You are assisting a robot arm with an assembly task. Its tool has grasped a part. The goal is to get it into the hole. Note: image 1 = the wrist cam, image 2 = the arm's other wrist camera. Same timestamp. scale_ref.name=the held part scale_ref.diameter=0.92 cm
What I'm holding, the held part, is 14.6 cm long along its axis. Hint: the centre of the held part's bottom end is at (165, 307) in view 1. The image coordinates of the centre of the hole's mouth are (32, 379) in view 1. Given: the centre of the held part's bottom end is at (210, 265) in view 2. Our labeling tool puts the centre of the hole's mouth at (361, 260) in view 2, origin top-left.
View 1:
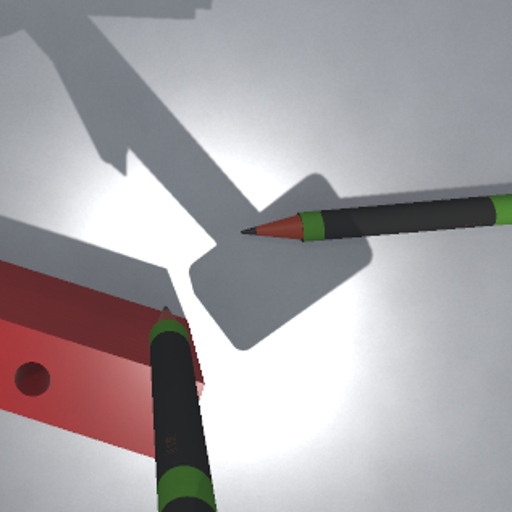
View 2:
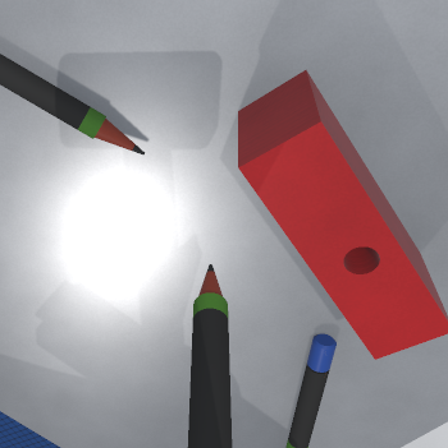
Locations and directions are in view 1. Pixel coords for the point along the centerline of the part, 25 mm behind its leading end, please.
(170, 350)
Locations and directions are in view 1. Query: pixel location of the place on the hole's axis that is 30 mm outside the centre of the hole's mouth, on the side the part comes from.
(21, 440)
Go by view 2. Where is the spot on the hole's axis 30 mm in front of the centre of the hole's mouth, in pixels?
(380, 327)
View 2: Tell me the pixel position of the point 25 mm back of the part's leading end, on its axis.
(210, 322)
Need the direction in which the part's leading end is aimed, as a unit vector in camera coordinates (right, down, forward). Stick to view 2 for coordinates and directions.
[0.16, -0.56, 0.81]
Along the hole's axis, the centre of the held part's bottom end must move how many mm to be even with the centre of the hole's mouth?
10 mm
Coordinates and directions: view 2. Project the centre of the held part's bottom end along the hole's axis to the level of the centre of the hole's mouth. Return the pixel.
(211, 247)
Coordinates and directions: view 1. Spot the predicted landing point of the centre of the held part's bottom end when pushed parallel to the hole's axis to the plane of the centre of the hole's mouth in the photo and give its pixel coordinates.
(162, 293)
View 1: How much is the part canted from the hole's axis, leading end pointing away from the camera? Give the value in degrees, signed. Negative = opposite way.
0
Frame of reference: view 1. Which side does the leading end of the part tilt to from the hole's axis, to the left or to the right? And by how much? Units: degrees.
2 degrees right
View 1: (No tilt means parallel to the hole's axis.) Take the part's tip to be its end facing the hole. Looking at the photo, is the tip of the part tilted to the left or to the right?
To the right.
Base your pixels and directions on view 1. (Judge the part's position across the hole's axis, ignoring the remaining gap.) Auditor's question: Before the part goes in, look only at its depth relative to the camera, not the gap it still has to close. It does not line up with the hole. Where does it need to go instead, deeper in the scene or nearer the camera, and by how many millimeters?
Deeper in the scene, 25 mm
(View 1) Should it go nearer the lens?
No
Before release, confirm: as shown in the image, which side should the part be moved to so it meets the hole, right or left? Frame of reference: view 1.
Left
